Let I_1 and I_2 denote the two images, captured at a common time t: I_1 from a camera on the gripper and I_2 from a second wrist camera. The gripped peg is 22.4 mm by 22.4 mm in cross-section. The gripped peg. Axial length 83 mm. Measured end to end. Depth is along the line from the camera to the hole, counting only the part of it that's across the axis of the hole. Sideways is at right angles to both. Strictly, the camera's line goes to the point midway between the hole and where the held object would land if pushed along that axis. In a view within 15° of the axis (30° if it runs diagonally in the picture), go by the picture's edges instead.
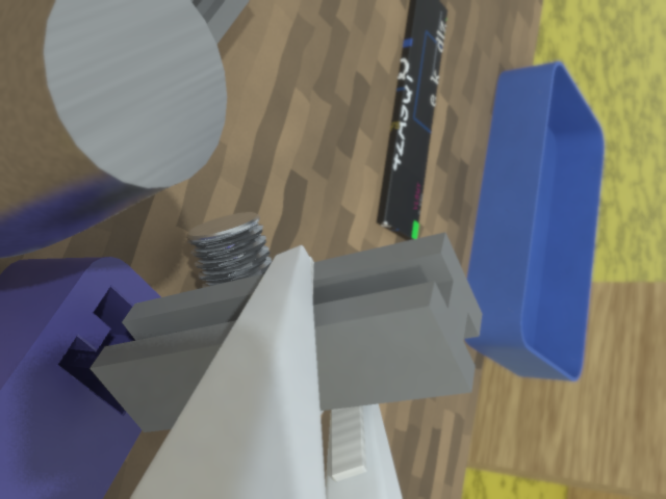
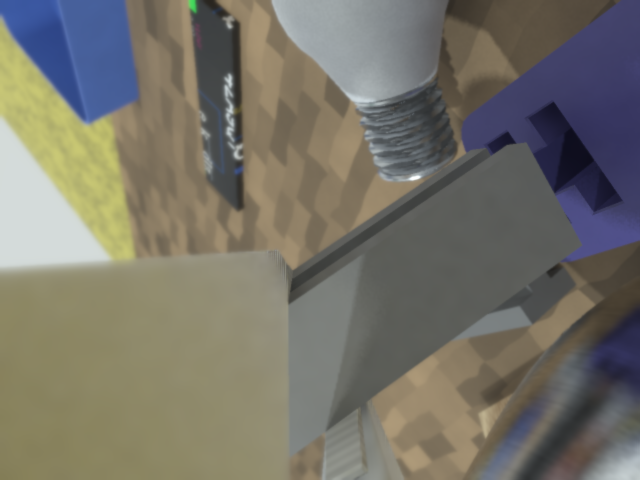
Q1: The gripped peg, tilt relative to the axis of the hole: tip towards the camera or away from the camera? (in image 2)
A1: towards
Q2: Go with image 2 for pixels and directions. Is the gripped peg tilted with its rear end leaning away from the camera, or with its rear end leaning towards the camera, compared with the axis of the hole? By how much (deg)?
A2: away, 14°
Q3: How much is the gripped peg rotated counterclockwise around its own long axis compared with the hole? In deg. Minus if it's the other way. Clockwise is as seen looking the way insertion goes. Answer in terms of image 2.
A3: -11
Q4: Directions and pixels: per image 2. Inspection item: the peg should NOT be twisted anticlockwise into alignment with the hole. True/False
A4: False
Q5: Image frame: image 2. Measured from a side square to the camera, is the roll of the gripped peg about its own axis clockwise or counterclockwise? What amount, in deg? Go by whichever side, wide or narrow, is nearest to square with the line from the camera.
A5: clockwise, 17°
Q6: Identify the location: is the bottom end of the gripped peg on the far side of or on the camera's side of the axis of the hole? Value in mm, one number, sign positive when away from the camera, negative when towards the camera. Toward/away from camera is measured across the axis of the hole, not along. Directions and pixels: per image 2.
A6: -3.7
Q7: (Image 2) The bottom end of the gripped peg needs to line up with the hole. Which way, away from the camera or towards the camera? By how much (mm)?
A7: away, 3.7 mm
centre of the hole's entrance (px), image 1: (117, 350)
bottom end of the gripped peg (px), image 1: (139, 366)
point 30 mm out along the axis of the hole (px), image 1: (195, 358)
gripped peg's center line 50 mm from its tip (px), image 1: (313, 336)
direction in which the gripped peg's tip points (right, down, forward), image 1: [-0.87, 0.21, 0.45]
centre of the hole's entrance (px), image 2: (548, 171)
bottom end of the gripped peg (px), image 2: (523, 194)
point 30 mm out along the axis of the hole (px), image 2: (453, 246)
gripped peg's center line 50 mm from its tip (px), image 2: (318, 337)
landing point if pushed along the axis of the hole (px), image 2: (560, 165)
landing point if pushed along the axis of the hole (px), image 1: (109, 363)
